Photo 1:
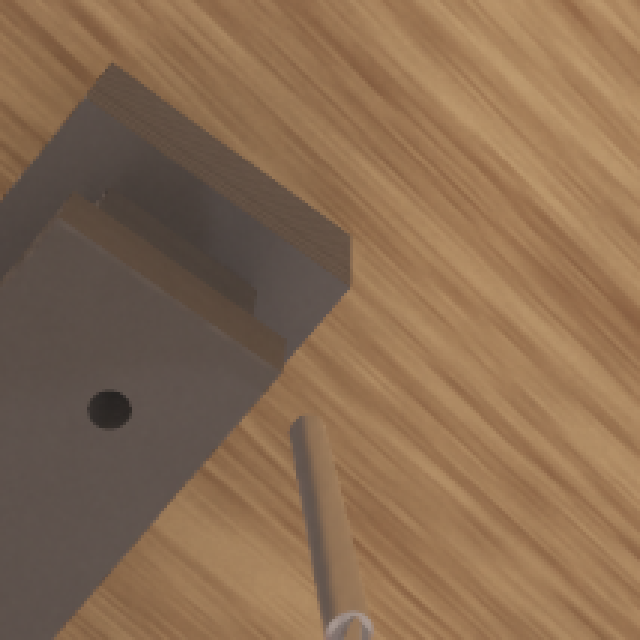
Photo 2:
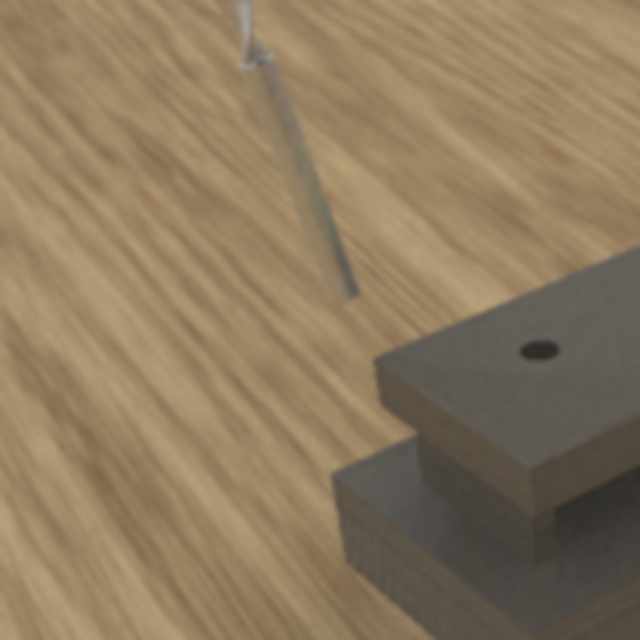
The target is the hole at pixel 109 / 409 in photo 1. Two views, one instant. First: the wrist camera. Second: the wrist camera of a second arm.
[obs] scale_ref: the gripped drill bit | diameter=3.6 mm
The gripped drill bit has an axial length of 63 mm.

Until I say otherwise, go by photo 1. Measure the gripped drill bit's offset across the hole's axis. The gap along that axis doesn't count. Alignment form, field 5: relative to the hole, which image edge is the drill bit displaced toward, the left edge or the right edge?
Right edge
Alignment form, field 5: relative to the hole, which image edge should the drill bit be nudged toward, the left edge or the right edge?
Left edge
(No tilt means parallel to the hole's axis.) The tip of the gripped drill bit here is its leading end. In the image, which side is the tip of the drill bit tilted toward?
Left
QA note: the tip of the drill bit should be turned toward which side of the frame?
Right
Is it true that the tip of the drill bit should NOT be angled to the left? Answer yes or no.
yes
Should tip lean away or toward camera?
toward
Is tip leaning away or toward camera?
away
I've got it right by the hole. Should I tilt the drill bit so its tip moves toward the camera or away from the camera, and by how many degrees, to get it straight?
Tip toward the camera, 8°
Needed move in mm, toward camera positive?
-5.8 mm
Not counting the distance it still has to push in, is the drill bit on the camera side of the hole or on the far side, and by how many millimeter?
On the camera side, 5.8 mm.
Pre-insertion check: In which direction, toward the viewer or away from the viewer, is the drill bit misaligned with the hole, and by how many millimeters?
Toward the viewer, 5.8 mm
